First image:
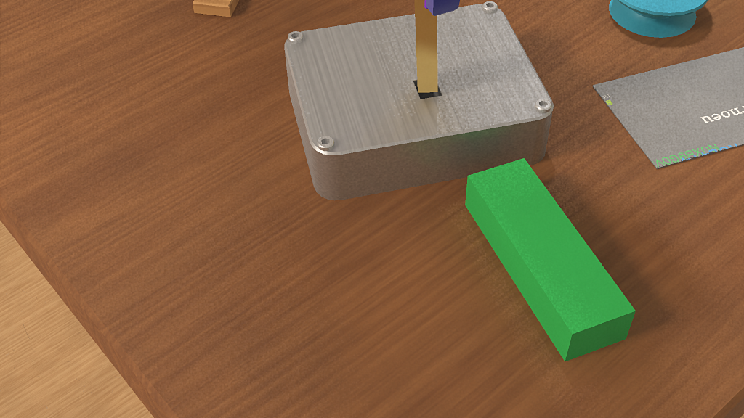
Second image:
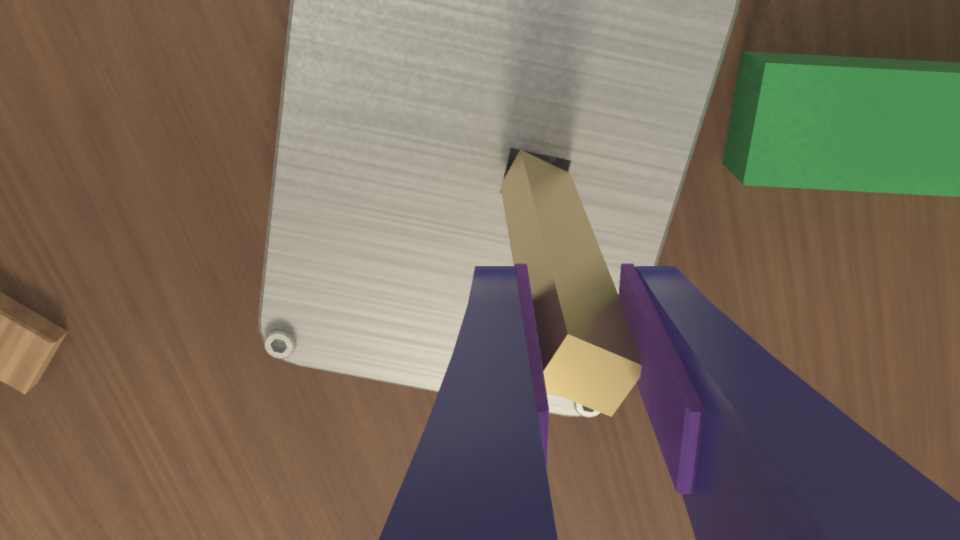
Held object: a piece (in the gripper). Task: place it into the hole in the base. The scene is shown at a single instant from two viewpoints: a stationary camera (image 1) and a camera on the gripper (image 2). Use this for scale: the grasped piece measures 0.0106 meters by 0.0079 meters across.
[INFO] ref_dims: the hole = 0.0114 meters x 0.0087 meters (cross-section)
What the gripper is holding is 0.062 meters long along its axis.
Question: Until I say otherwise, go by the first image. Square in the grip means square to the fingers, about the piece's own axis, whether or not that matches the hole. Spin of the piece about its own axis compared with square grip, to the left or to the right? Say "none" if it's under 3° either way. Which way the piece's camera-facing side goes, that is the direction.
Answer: Left
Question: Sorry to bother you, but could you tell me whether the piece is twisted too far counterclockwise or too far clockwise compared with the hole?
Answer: Clockwise
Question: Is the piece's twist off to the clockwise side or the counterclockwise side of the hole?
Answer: clockwise
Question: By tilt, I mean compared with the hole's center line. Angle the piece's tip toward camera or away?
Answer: toward
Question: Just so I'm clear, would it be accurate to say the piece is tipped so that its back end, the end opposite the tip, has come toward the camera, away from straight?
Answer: Yes
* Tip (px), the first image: (427, 82)
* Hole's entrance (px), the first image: (427, 87)
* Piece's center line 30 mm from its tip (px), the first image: (426, 25)
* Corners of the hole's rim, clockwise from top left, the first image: (413, 80), (434, 77), (442, 95), (420, 98)
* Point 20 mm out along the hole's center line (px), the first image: (429, 47)
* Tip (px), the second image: (535, 179)
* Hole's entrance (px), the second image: (535, 176)
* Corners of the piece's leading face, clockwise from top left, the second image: (520, 149), (570, 173), (549, 208), (500, 185)
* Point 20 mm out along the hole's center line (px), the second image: (539, 210)
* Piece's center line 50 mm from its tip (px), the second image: (574, 321)
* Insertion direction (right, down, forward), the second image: [0.03, -0.39, 0.92]
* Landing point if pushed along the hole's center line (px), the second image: (534, 175)
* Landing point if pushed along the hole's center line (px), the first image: (427, 87)
